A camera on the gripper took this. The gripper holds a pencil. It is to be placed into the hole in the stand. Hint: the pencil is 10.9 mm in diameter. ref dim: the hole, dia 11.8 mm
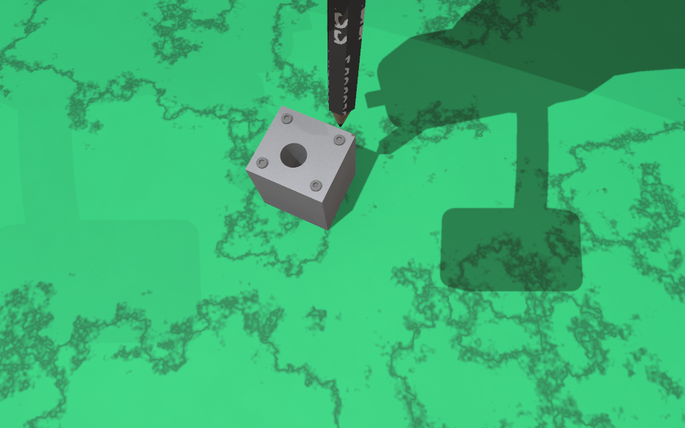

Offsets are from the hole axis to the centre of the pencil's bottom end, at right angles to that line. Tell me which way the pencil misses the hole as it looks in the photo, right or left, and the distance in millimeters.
Right, 21 millimeters
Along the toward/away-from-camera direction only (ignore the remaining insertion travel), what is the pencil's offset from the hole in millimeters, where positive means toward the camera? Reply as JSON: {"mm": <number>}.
{"mm": -1}
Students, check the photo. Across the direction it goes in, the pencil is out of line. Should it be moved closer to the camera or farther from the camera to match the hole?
Closer
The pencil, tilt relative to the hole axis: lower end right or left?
left
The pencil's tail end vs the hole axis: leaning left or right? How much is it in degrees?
3° right
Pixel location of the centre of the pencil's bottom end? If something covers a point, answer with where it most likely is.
(340, 125)
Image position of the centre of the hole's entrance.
(293, 155)
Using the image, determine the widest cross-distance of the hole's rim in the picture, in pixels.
27
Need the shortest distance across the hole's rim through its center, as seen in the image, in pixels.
24
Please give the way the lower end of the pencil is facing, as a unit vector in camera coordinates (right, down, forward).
[-0.03, 0.30, 0.95]
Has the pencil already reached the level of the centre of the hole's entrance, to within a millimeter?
no
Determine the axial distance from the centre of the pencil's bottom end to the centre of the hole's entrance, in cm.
1.6
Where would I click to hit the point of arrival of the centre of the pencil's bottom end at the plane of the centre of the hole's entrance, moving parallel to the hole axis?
(341, 144)
